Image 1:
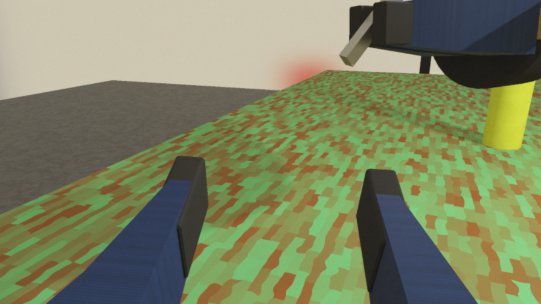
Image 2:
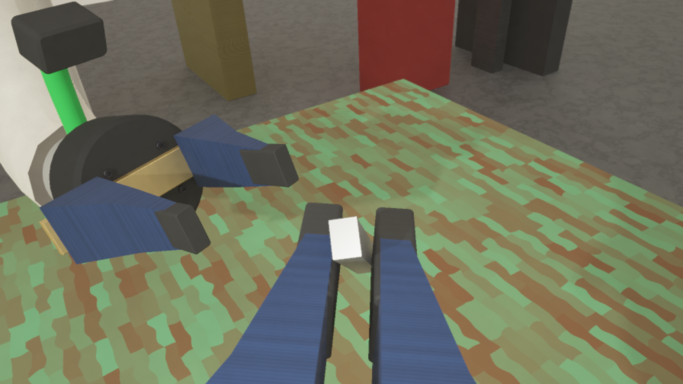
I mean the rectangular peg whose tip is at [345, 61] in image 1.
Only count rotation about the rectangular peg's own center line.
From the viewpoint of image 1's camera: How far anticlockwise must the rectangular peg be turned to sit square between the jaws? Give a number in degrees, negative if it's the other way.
11
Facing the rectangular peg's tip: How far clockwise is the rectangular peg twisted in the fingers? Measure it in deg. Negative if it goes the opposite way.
11
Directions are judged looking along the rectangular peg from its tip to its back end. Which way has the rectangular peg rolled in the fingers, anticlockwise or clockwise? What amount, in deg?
11 deg clockwise
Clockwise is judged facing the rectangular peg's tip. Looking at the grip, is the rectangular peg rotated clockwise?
Yes
